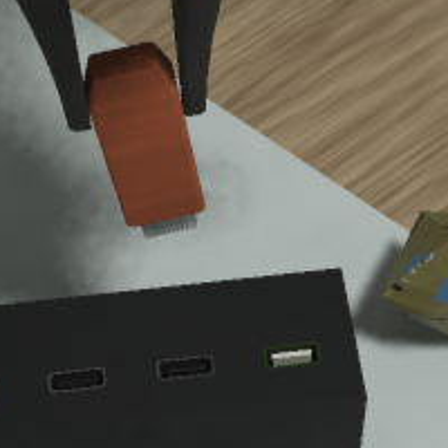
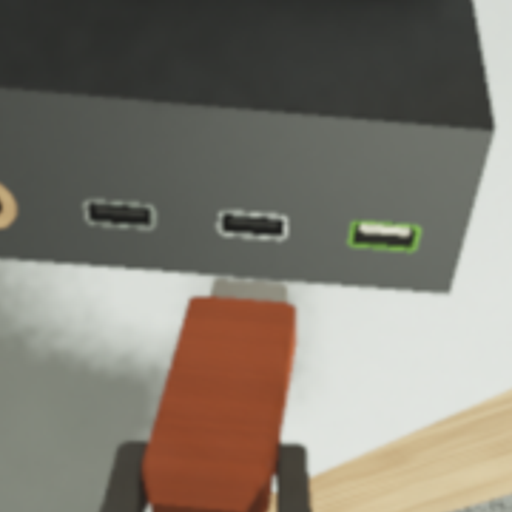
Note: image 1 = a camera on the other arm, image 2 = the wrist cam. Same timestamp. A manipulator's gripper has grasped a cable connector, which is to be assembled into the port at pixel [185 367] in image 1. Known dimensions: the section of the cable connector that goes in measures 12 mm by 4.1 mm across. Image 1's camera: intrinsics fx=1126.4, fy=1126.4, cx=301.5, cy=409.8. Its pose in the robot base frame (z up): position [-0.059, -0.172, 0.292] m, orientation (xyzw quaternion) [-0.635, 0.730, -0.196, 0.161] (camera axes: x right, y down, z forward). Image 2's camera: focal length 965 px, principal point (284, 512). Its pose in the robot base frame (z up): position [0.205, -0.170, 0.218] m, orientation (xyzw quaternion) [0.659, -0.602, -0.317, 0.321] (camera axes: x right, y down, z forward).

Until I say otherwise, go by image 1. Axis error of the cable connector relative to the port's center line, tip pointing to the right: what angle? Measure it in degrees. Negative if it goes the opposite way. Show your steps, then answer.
Tip at (170, 226)
30 mm back along its center line: (142, 129)
If it were straight, that would be at (156, 130)
The difference has a component of 13.7 px to the left
At about 5.11 px/mm, that's 13.7 / 5.11 = 2.7 mm
Its back end leans asin(2.7 / 30) = 5° that way, so its tip points to the right
=> 5

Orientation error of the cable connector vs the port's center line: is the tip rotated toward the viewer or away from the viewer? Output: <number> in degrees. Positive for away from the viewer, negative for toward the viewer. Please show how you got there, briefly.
Tip at (170, 226)
30 mm back along its center line: (142, 129)
If it were straight, that would be at (156, 130)
The difference has a component of 2.6 px away from the viewer
At about 3.8 px/mm, that's 2.6 / 3.8 = 0.7 mm
Its back end leans asin(0.7 / 30) = 1° that way, so its tip points toward the viewer
=> -1

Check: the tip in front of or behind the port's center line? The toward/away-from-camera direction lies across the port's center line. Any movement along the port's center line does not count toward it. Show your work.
Image 1: tip at (170, 226), port at (185, 367)
Image 2: tip at (250, 290), port at (252, 225)
Let g be the gap along the axis, d the offset away from image 1's camera, and s the offset to the right in image 1
s ≈ 1.1 mm
In image 1 it looks 31.1 mm out along the axis: 0.53 g + 0.85 d = 31.1
In image 2 it looks 10.1 mm out along the axis: 0.61 g - 0.8 d - 0.04 s = 10.1
Solving: g = 35.5 mm, d = 14.4 mm
=> Behind
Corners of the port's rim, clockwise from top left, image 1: (158, 362), (210, 356), (212, 373), (160, 379)
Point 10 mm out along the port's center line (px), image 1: (182, 345)
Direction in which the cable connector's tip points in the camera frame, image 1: [0.08, 0.49, 0.87]
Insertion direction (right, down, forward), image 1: [-0.01, 0.49, 0.87]
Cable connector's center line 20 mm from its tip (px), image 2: (231, 376)
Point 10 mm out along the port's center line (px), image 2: (250, 258)
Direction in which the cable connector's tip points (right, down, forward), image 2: [0.12, -0.78, 0.61]
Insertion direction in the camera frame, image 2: [0.03, -0.80, 0.59]
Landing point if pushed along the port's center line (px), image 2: (260, 160)
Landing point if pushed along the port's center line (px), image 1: (183, 317)
